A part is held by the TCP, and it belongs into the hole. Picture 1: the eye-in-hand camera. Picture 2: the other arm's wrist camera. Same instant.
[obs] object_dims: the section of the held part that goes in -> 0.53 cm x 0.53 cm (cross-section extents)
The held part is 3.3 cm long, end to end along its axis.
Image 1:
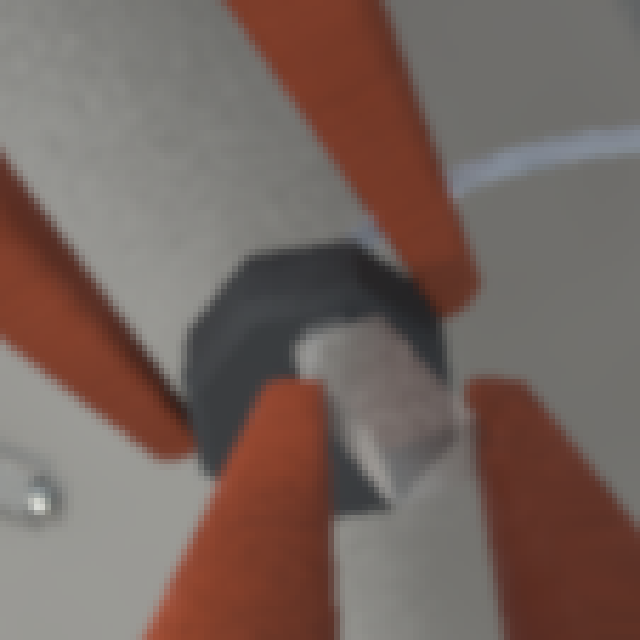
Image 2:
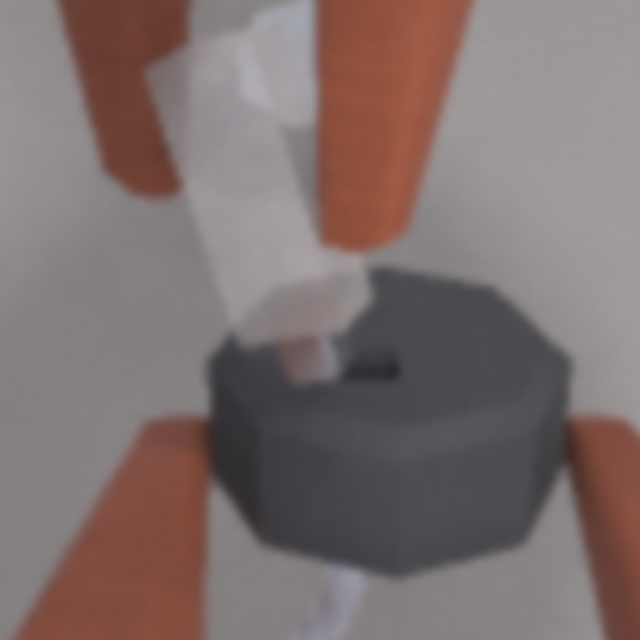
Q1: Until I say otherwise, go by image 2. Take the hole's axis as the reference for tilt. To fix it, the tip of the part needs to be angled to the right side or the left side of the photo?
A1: It needs to be angled to the left side.
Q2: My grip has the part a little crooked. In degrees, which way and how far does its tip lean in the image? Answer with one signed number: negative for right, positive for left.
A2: -18°
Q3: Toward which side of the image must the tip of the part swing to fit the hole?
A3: Left
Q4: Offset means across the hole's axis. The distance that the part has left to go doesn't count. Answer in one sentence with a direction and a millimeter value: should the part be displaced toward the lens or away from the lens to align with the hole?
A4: It should be displaced 7 mm away from the lens.
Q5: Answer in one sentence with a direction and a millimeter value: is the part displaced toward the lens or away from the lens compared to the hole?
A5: It is displaced 7 mm toward the lens.
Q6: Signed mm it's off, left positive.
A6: 4 mm
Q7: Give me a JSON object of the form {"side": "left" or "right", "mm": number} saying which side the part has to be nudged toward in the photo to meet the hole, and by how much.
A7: {"side": "right", "mm": 4}
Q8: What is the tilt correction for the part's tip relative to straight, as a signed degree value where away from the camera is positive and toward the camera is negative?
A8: +9°
